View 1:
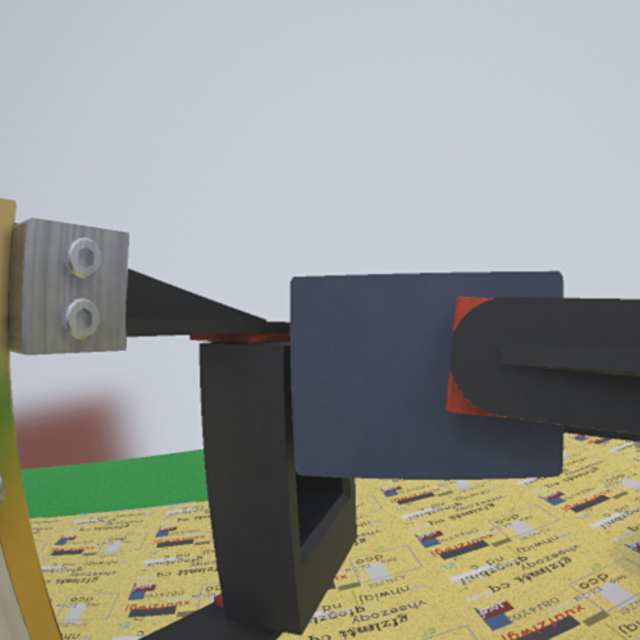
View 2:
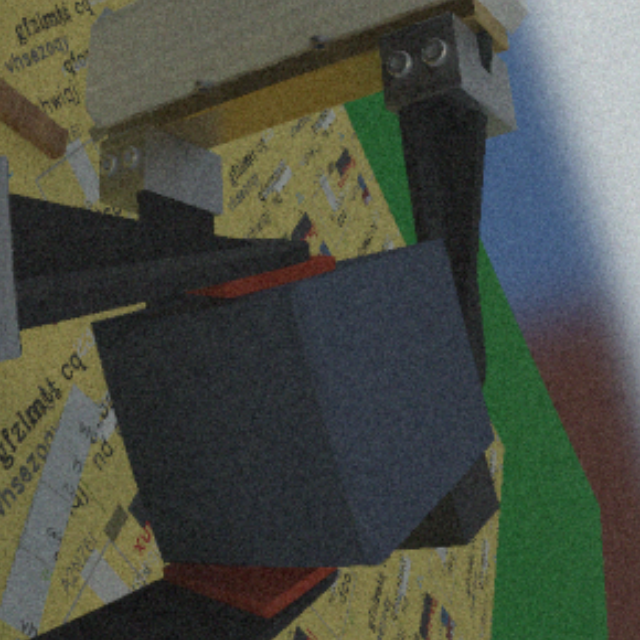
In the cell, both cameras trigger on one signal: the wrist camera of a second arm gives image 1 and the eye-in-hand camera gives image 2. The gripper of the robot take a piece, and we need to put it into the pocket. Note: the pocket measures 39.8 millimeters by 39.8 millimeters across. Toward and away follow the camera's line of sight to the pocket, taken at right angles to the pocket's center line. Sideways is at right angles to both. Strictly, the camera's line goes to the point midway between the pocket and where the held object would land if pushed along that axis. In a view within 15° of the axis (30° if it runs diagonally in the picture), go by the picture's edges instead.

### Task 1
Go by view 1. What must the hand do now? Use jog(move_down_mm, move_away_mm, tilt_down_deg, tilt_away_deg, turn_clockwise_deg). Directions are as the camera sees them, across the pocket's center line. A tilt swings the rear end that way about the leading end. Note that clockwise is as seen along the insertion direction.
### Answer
jog(18.5, 15.6, 2, -2, -1)
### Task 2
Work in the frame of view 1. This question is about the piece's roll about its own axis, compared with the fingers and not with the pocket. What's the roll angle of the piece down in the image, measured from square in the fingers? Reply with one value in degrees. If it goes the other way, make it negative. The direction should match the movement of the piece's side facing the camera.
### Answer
12
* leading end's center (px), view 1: (317, 369)
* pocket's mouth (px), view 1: (326, 448)
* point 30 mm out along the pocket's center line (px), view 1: (447, 454)
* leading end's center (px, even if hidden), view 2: (377, 355)
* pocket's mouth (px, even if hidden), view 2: (305, 423)
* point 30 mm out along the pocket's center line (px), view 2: (212, 470)
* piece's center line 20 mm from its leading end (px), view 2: (324, 384)
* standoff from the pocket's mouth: 2.0 mm
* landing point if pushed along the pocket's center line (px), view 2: (382, 353)
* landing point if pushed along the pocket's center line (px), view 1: (309, 368)
